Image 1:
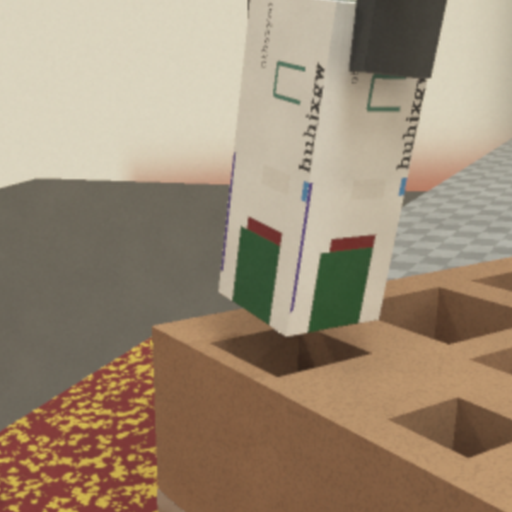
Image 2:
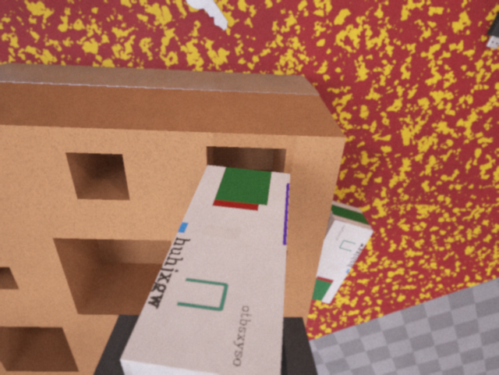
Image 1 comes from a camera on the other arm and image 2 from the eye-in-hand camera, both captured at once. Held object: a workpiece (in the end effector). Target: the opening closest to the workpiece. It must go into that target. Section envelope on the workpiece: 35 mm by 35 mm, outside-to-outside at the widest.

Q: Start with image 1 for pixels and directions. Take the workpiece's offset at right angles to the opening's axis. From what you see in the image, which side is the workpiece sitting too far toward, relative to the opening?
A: The right
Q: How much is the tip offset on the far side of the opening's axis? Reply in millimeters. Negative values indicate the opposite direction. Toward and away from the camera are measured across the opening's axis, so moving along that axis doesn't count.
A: +2.7
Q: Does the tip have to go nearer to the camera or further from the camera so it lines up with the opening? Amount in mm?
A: nearer, 2.7 mm
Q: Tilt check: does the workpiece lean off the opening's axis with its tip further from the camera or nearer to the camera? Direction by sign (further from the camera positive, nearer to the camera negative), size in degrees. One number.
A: +5
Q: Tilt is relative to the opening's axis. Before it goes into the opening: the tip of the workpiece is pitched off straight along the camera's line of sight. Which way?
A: Away from the lens
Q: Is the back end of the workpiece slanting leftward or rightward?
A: It slants rightward.
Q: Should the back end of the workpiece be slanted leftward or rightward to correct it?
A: It should be slanted leftward.
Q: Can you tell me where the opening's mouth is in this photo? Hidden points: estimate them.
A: (289, 348)
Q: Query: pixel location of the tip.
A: (297, 306)
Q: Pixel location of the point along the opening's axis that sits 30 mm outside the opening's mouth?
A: (291, 251)
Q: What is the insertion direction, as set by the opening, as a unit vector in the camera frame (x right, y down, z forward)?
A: [0.01, 0.94, 0.34]
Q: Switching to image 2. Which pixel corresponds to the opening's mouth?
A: (244, 181)
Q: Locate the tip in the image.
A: (246, 202)
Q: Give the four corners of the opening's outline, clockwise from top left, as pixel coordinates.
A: (206, 145), (286, 148), (279, 213), (207, 211)
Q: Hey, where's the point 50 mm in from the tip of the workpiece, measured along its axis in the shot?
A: (227, 292)
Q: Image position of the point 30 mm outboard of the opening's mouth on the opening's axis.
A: (245, 220)
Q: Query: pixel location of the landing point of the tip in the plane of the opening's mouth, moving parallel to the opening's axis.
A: (246, 187)
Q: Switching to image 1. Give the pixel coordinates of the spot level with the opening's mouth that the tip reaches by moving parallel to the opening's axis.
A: (296, 345)
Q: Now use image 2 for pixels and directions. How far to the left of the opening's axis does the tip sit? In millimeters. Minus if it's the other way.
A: -0.6
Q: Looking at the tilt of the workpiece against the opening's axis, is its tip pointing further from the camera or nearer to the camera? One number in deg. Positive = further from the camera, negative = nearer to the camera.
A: -2
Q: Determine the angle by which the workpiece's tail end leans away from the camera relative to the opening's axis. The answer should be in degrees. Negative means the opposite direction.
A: +2
